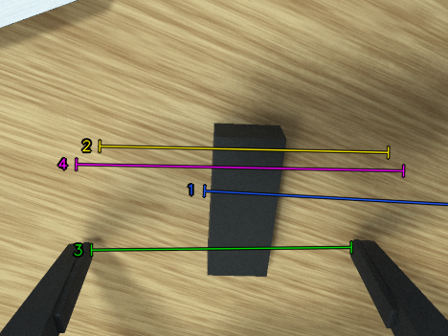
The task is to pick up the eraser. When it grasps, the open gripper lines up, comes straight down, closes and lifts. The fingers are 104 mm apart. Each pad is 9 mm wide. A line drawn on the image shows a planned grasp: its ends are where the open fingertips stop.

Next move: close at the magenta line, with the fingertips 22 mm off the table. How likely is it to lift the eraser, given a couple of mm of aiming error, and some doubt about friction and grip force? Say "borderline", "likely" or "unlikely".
unlikely
